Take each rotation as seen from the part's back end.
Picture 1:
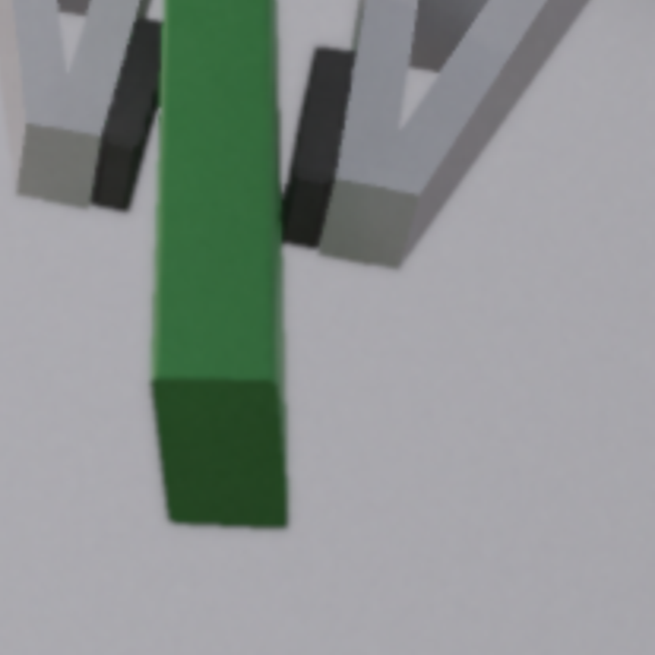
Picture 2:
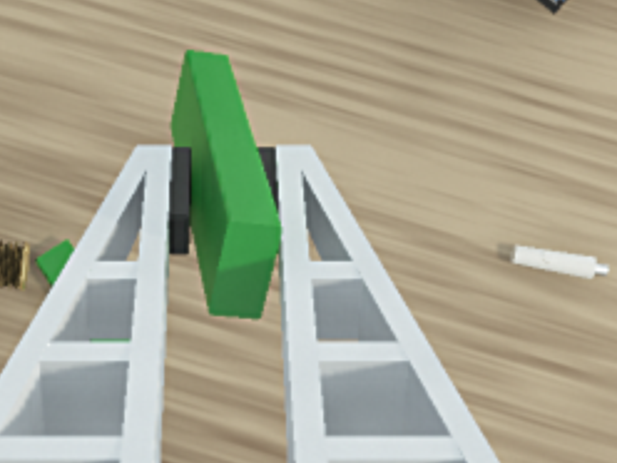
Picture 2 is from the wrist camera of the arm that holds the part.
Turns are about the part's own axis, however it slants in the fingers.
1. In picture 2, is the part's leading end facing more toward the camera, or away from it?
Away
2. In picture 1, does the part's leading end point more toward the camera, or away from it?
Toward
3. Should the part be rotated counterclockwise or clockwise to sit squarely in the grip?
Counterclockwise
